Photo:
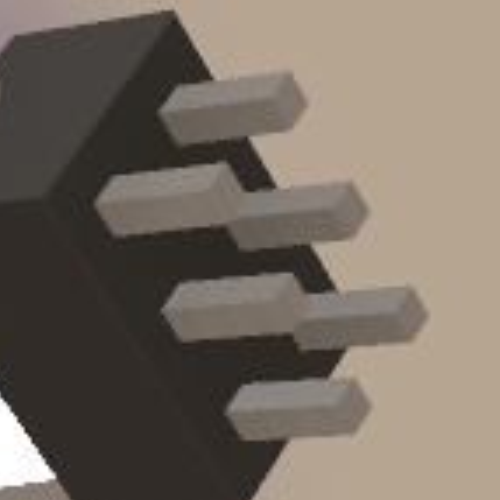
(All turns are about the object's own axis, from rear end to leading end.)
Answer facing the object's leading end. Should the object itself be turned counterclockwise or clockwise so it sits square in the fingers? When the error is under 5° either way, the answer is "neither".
neither
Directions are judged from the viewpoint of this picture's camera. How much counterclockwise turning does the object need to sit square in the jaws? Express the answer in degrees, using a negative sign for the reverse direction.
3
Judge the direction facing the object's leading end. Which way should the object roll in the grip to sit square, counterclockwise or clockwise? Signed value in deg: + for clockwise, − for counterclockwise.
-3
